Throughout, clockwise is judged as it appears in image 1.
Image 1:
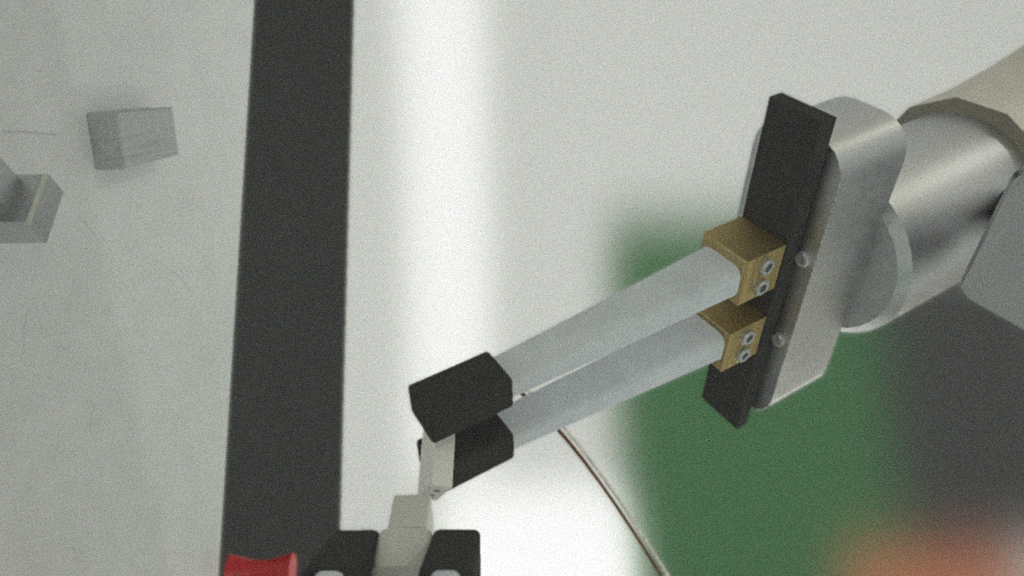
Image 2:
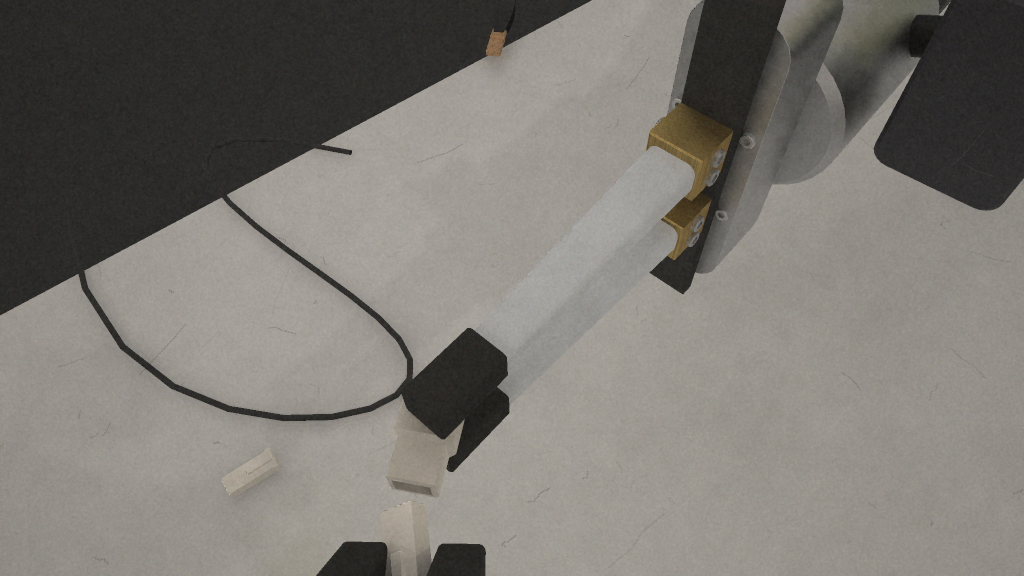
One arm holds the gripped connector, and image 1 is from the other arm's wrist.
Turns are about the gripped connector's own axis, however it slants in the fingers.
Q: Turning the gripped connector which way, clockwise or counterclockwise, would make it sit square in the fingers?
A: Counterclockwise
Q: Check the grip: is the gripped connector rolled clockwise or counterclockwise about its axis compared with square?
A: Clockwise
